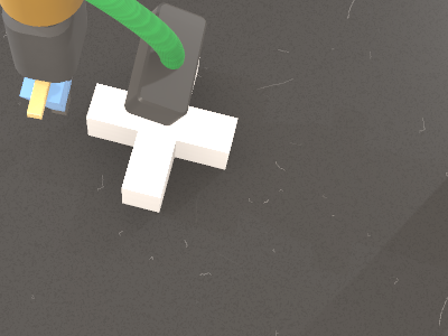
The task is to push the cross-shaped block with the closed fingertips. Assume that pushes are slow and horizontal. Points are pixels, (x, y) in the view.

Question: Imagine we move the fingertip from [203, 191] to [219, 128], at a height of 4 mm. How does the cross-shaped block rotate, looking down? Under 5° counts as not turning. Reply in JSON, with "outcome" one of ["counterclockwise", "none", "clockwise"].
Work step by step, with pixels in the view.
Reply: In the view, it goes mostly up.
The center of mass is at [161, 126]. Projected to the push's height, it's at [161, 133].
The push's line passes right of the center of mass.
Pushing up, right of the center of mass, turns it counterclockwise.
Answer: {"outcome": "counterclockwise"}
